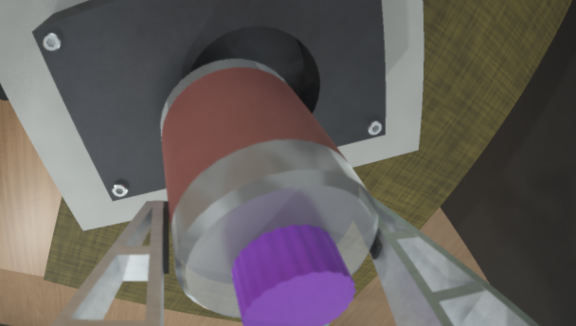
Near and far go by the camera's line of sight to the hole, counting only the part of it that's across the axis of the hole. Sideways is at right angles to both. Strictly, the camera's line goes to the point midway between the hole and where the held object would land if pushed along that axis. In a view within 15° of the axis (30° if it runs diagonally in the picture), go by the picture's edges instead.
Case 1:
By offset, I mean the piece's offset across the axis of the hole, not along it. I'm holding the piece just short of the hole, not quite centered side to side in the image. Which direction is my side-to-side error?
Leftward.

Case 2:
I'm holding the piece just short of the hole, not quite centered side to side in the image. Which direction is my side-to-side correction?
Rightward.

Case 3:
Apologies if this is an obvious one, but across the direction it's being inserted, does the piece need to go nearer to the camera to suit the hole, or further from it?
nearer

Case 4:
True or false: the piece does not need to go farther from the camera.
True

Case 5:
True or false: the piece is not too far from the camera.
False

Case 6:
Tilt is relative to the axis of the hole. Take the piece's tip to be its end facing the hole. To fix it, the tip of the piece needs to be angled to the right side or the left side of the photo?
It needs to be angled to the right side.

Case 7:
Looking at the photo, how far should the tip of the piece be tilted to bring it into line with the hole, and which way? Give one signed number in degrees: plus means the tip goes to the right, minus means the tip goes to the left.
4°
